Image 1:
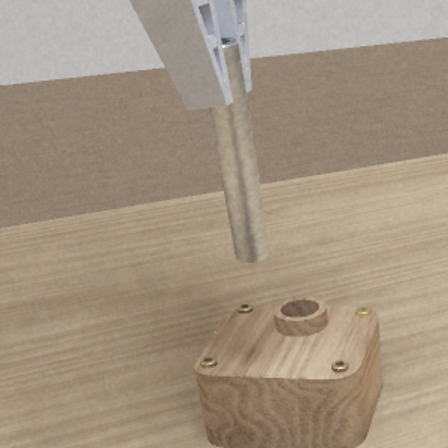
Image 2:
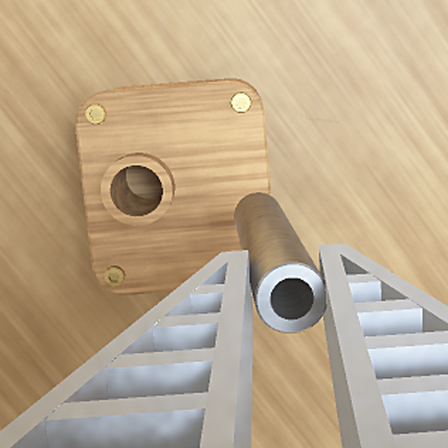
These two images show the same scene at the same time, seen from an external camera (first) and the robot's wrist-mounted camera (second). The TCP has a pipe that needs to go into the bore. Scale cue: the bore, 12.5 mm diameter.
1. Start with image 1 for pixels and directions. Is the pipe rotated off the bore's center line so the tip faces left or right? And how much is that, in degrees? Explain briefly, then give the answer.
Tip at [253, 254]
30 mm back along its center line: [236, 153]
If it were straight, that would be at [238, 151]
The difference has a component of 2.1 px left
At about 3.9 px/mm, that's 2.1 / 3.9 = 0.5 mm
Its back end leans asin(0.5 / 30) = 1° that way, so its tip points right
So: 1 deg right

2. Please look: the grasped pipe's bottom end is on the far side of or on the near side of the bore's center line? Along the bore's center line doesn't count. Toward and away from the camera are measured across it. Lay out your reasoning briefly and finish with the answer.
Image 1: tip at [253, 254], bore at [300, 308]
Image 2: tip at [258, 215], bore at [136, 191]
Let g be the gap along the axis, d the offset away from image 1's camera, and s the offset to the right in image 1
s ≈ -11.7 mm
In image 1 it looks 16.6 mm out along the axis: 0.89 g + 0.45 d + 0.01 s = 16.6
In image 2 it looks -11.5 mm out along the axis: 0.21 g + 0.88 d - 0.42 s = -11.5
Solving: g = 32.1 mm, d = -26.3 mm
So: near side

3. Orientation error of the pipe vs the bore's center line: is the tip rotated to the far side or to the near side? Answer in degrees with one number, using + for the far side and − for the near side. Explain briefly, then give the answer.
If it were straight, the pipe would be seen about 67° from end-on
It's seen about 63° from end-on
Its back end leans 67 - 63 = 4° to the near side, so its tip points to the far side
So: +4

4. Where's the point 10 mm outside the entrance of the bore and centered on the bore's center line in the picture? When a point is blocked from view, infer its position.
[296, 280]

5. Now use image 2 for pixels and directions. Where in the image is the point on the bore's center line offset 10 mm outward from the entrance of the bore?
[130, 198]

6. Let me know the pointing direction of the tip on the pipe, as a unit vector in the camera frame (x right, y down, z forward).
[-0.13, -0.14, 0.98]

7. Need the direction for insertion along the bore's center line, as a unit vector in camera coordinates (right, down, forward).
[-0.07, -0.14, 0.99]

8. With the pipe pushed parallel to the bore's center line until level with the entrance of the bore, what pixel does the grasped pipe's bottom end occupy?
[256, 190]

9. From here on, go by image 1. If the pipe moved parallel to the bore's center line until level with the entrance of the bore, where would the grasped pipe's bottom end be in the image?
[267, 352]
